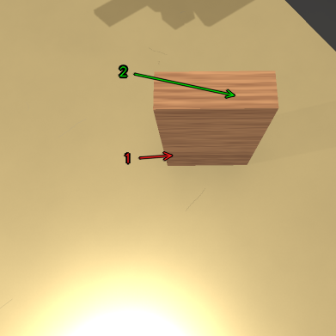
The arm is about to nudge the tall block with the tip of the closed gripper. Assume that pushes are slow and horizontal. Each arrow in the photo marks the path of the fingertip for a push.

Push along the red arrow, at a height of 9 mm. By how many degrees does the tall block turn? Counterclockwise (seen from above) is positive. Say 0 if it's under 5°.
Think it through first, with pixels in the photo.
The push goes from [139, 158] to [171, 155].
In the photo, it goes mostly right.
The center of mass is at [210, 128]. Projected to the push's height, it's at [207, 149].
The push's line passes through the center of mass.
Pushing right, through the center of mass, slides it with almost no turn.
Answer: 0
